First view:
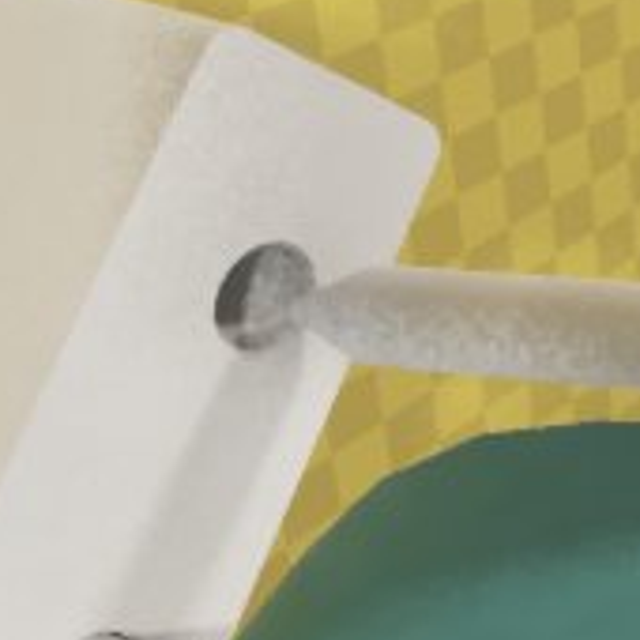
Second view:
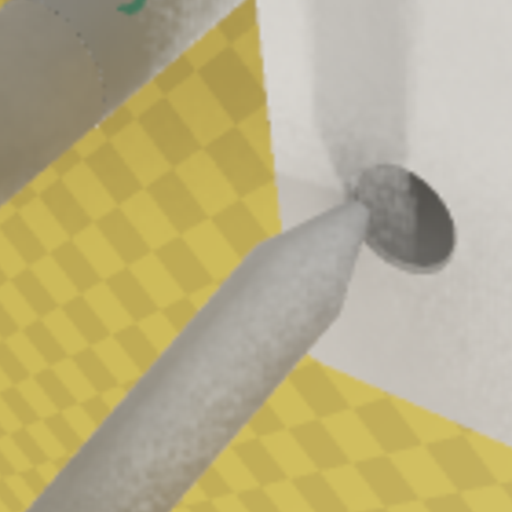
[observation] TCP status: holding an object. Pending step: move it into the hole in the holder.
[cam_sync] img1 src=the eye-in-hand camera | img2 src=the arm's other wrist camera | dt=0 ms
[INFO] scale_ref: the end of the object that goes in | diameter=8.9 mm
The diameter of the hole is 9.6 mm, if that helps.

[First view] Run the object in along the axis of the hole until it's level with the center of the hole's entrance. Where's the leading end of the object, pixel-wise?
[297, 307]
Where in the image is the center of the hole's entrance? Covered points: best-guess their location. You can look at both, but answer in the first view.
[266, 299]
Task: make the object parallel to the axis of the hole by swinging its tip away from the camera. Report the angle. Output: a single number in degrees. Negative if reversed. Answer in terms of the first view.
0
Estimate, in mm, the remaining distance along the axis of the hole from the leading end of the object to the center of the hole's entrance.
0.4 mm
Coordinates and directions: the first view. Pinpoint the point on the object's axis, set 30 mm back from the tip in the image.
[591, 331]
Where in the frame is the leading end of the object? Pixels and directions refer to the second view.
[358, 209]
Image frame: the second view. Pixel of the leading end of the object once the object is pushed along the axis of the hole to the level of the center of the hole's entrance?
[361, 206]
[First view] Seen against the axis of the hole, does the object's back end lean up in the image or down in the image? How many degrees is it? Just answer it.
Up, 11°
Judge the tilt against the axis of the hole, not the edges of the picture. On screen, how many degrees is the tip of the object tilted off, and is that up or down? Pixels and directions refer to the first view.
11°, down
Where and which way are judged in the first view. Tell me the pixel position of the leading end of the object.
[300, 308]
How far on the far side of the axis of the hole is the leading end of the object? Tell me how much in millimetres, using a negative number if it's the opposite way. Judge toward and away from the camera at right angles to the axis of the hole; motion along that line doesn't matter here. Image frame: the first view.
3.7
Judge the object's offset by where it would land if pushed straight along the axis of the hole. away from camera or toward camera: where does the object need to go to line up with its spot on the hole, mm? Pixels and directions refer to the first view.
toward camera, 3.7 mm
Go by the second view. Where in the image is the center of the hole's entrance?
[400, 219]
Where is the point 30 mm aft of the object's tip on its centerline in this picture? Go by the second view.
[120, 484]
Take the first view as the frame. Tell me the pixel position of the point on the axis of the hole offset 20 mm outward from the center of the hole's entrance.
[442, 359]
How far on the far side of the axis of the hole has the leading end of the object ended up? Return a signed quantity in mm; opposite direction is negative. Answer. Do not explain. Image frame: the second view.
2.4
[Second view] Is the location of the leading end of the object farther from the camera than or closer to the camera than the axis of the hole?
Farther
